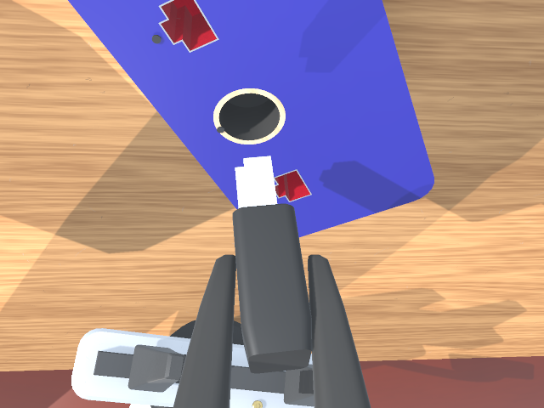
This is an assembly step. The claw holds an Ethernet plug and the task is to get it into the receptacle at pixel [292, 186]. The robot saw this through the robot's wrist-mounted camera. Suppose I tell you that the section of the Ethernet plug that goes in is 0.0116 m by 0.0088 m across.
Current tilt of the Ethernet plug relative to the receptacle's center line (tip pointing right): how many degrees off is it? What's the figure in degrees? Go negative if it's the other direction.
-2
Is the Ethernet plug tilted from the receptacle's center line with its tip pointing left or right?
left
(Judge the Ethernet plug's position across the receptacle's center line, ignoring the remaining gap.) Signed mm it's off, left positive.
9.2 mm
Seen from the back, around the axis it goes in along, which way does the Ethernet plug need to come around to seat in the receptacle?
Counterclockwise
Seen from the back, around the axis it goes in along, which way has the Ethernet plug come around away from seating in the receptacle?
Clockwise
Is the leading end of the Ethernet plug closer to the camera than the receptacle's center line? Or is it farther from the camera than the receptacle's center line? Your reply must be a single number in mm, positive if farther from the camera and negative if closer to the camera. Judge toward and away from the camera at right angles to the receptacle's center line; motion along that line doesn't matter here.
-23.0
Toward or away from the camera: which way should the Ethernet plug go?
Away from the camera
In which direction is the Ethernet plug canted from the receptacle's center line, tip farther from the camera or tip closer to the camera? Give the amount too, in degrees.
8 deg closer
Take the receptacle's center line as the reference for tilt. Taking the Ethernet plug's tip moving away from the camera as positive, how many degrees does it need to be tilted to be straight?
8°
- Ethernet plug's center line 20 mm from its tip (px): (265, 240)
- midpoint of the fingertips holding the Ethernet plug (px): (272, 259)
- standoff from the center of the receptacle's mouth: 14.3 mm
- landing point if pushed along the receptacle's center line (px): (254, 132)
